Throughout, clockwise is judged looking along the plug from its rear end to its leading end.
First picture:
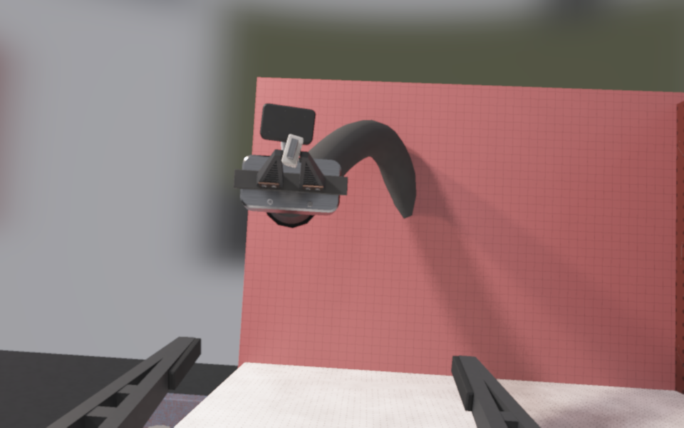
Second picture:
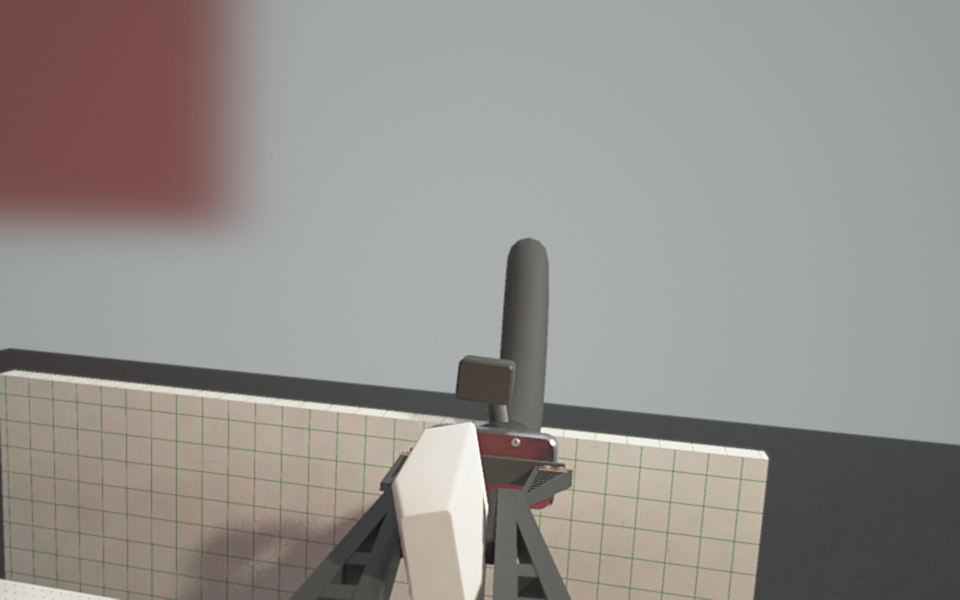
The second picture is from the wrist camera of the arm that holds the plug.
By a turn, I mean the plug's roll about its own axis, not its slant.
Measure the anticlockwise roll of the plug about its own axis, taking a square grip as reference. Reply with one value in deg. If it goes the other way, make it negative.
12.4
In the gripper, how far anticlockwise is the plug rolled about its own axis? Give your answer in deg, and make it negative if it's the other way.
12.4
